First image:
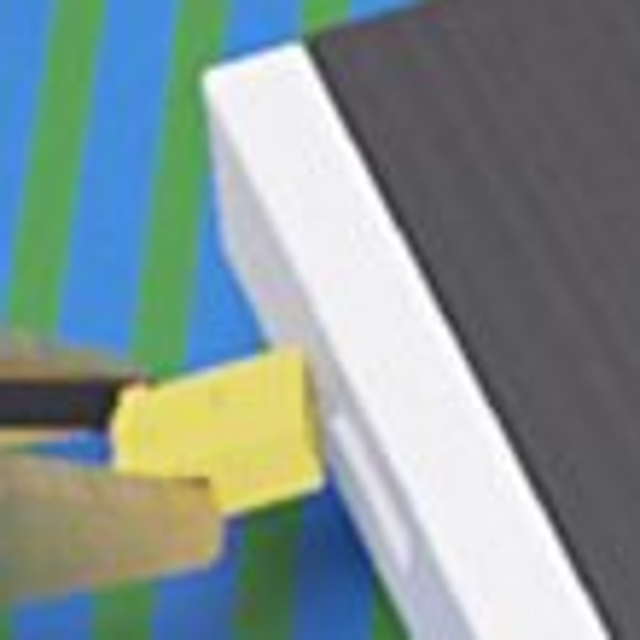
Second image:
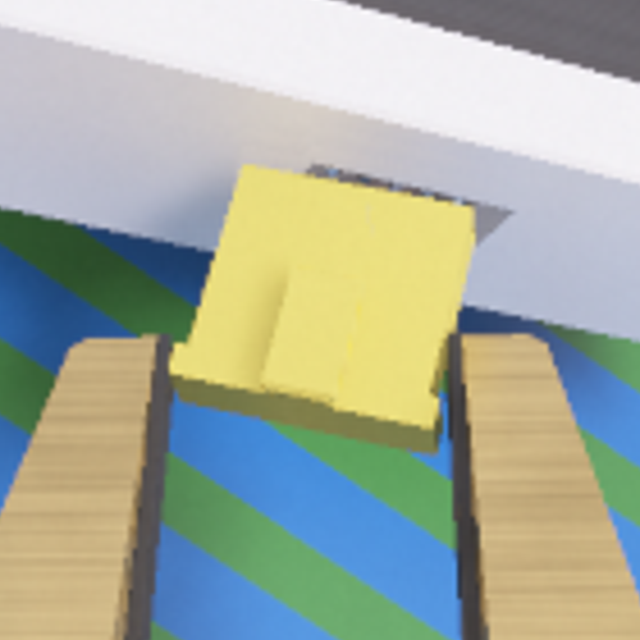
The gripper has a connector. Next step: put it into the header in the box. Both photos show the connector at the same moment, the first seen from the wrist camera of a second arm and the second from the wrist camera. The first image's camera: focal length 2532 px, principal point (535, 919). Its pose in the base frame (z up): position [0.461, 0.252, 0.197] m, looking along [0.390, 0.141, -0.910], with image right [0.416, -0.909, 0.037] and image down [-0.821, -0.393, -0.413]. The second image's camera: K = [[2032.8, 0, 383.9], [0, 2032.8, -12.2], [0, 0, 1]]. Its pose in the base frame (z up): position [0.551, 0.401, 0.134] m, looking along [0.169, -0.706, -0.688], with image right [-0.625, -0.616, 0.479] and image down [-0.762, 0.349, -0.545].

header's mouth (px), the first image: (368, 477)
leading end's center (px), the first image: (312, 412)
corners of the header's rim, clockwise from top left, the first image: (329, 379), (406, 537), (407, 575), (331, 420)
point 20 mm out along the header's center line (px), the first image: (128, 559)
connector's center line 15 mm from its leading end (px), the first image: (132, 467)
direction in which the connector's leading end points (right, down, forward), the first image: [0.96, -0.27, -0.10]
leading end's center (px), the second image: (360, 199)
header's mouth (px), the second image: (397, 206)
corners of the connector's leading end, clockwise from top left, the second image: (243, 161), (473, 205), (475, 236), (252, 193)
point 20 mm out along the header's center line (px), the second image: (417, 479)
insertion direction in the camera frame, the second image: [-0.06, -0.80, 0.60]
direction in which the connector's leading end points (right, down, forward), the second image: [0.23, -0.84, 0.49]
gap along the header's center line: 3 mm
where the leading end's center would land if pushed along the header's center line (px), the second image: (358, 166)
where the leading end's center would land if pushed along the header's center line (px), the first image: (343, 402)

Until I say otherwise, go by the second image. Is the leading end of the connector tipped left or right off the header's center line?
right

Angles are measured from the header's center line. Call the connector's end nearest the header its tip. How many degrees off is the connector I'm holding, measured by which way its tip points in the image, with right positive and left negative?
17.0°

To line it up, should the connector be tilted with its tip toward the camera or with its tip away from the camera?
Tilt it 6.2° with its tip away from the camera.

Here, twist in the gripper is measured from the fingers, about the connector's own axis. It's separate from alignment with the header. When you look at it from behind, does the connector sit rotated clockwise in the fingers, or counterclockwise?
counterclockwise

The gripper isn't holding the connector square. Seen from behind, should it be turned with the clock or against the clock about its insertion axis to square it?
It should be turned with the clock.

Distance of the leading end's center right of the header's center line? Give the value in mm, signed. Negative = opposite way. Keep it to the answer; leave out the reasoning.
-3

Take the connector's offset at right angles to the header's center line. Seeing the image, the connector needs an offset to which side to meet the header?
The right

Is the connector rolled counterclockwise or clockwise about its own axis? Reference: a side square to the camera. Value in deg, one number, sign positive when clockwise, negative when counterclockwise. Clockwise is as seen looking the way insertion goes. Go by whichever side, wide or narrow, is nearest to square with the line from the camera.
-10.5

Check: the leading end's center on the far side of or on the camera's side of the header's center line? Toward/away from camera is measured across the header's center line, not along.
camera's side

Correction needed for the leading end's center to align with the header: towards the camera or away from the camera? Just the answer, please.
away

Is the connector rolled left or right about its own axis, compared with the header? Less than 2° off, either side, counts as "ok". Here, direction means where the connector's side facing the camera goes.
left

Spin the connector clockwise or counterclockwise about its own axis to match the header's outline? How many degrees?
clockwise, 31.9°
